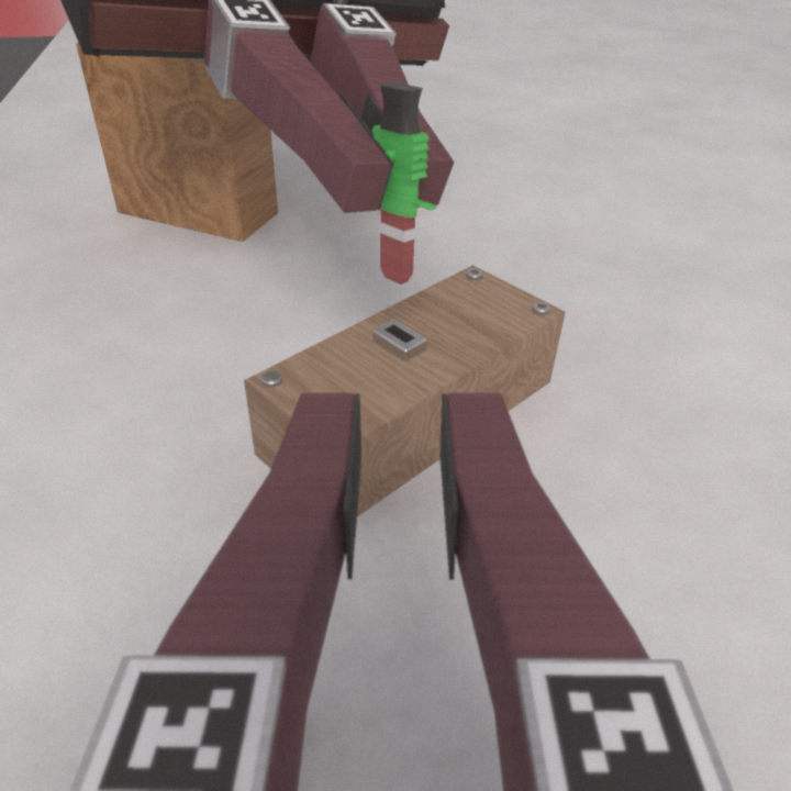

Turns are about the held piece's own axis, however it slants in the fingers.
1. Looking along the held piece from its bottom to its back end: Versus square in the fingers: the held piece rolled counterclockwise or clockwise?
clockwise

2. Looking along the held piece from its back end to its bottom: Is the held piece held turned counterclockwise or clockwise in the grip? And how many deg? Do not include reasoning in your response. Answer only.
13 degrees counterclockwise

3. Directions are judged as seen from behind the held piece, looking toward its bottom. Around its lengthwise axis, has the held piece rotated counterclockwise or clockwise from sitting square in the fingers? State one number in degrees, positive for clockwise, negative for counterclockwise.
-13
